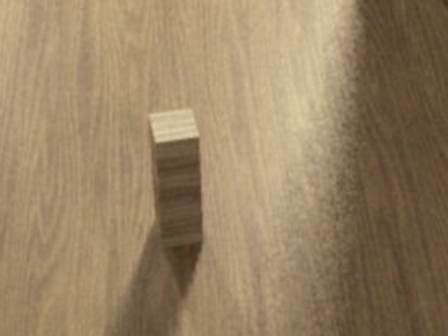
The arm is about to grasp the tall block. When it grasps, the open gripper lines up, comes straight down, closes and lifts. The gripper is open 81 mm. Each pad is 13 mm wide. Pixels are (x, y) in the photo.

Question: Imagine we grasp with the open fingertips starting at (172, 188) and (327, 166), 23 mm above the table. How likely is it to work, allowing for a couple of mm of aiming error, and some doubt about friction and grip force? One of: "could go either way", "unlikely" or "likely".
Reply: unlikely
